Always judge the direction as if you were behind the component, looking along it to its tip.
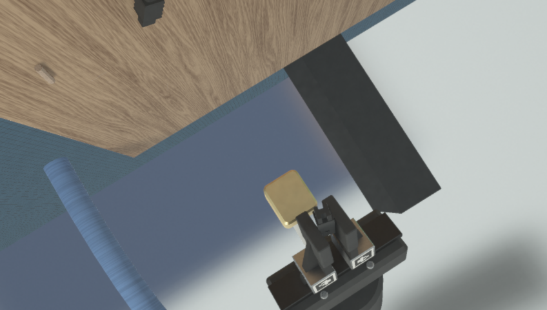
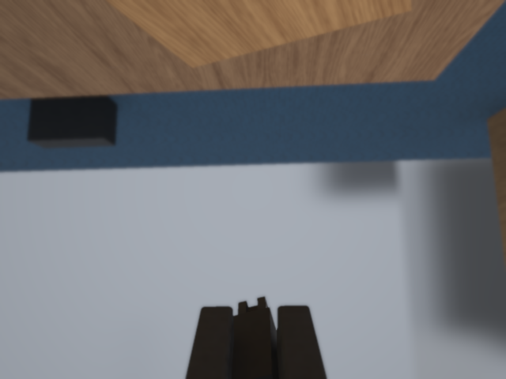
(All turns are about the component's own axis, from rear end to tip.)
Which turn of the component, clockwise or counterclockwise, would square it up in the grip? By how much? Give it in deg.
Clockwise, 14 deg
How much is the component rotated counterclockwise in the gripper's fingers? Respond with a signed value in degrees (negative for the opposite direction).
14
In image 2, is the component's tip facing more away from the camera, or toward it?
Away
